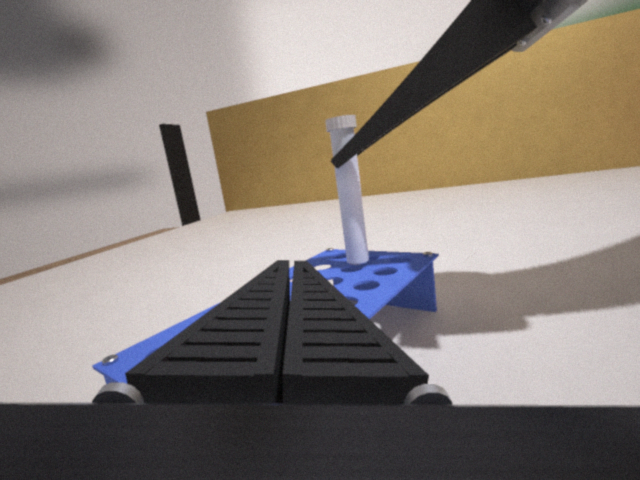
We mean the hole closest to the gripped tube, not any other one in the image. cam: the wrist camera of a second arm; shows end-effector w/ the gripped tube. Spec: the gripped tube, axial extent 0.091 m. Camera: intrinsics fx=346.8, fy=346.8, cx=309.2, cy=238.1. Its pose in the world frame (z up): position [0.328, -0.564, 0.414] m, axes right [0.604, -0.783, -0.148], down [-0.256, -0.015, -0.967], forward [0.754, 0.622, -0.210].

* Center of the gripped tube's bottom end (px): (358, 261)
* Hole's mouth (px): (351, 268)
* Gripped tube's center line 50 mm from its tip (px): (348, 185)
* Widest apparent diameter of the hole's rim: 23 px
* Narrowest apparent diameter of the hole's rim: 7 px
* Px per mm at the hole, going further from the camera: 0.5
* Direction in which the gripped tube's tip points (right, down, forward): [0.15, 0.97, 0.21]
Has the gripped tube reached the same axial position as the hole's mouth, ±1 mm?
No
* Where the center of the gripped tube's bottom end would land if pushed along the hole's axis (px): (358, 265)
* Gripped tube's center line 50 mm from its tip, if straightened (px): (348, 185)
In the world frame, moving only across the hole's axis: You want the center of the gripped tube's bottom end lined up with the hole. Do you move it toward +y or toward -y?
+y
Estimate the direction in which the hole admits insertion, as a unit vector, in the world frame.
[0.00, 0.00, -1.00]
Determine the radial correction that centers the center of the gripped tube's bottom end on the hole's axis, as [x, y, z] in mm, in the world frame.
[-6.1, 1.8, 0.0]
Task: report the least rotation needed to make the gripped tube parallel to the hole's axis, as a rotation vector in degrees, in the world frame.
[0, 0, 0]
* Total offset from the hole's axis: 6 mm
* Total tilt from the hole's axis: 0°
